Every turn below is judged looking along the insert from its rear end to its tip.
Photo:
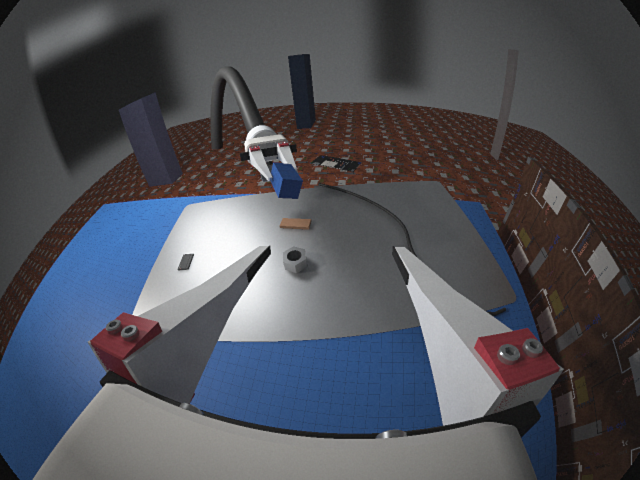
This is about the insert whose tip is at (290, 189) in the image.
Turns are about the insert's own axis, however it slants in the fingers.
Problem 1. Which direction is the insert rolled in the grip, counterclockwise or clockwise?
counterclockwise
